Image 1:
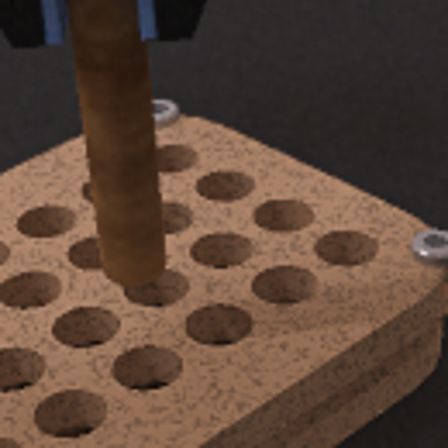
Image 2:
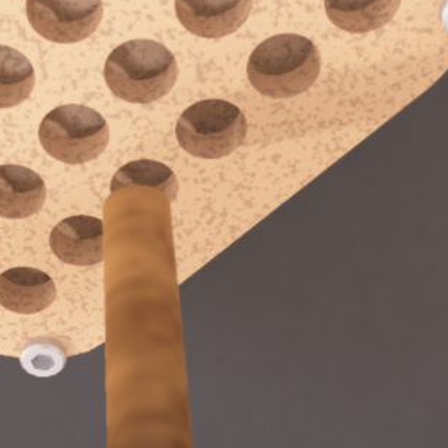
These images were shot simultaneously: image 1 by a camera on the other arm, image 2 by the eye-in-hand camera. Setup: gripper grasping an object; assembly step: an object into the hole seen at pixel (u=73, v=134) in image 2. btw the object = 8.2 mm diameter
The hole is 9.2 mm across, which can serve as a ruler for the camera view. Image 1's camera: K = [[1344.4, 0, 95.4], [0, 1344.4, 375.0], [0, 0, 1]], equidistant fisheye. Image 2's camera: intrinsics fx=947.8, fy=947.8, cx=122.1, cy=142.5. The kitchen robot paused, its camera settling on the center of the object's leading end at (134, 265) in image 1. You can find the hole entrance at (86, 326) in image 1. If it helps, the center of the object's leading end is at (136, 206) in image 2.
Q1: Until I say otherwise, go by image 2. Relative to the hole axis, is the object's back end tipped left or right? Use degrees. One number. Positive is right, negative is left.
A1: 1

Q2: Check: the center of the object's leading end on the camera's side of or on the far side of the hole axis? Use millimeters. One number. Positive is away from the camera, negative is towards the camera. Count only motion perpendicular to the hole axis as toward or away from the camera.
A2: 3

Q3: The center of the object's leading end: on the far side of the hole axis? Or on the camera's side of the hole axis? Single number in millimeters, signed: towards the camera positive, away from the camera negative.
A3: -3

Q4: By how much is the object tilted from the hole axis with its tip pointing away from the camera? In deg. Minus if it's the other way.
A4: -10

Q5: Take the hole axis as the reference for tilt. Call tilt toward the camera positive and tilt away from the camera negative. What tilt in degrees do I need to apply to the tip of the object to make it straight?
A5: -10°
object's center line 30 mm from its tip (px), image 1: (112, 70)
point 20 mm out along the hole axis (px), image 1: (69, 197)
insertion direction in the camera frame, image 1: [0.10, 0.78, 0.62]
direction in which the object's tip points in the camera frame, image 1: [0.10, 0.66, 0.75]
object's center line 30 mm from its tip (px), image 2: (149, 434)
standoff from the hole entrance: 12 mm
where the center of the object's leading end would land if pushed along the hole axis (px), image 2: (134, 151)
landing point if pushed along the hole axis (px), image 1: (141, 339)
